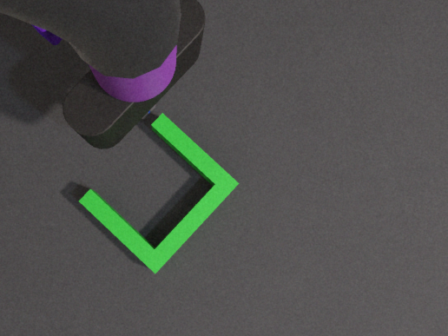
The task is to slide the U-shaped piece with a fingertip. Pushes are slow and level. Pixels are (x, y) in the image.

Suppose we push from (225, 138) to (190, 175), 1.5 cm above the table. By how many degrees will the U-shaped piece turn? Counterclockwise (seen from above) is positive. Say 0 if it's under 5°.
0
